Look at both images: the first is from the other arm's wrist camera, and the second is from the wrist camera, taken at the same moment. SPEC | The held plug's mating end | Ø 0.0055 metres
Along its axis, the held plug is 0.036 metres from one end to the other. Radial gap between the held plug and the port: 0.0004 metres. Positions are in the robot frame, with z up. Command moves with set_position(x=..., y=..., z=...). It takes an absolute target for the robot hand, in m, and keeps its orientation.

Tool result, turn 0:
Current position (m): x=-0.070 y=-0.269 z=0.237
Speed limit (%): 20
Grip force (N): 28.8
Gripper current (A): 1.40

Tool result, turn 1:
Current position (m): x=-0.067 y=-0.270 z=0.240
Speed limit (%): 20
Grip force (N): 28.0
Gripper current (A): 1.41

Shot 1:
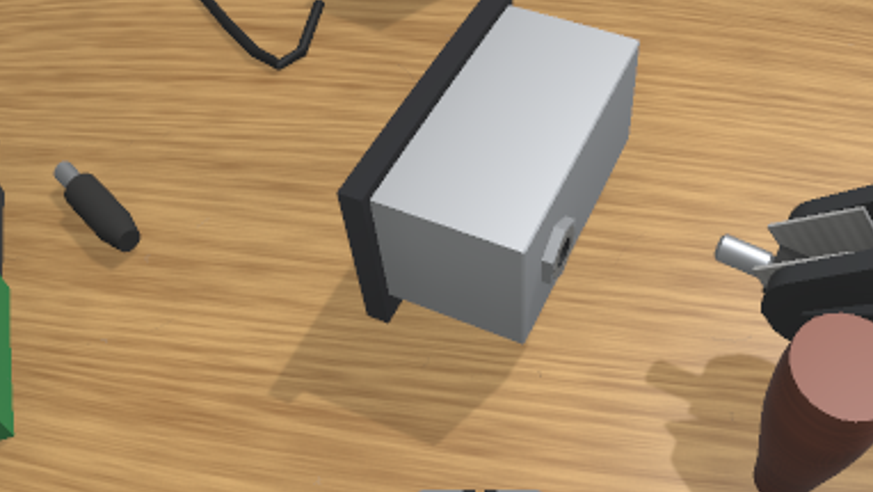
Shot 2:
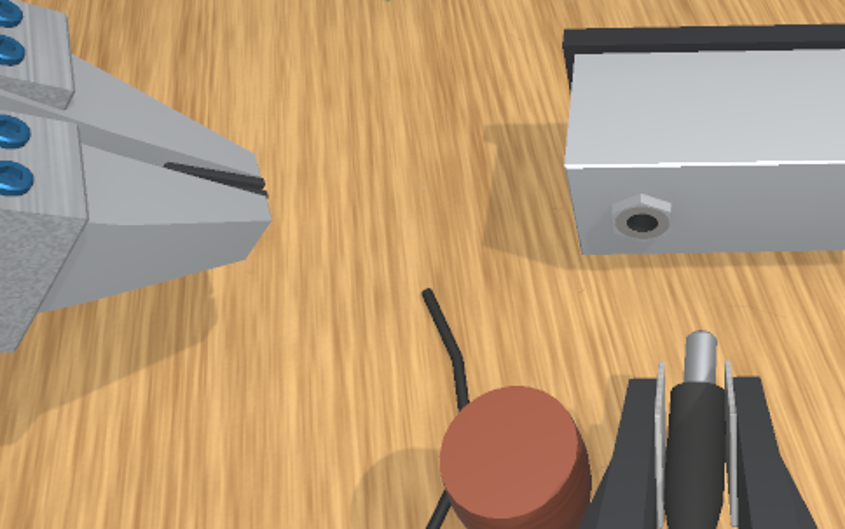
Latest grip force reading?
28.0 N
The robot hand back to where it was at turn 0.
set_position(x=-0.070, y=-0.269, z=0.237)
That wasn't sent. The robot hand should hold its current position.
set_position(x=-0.067, y=-0.270, z=0.240)
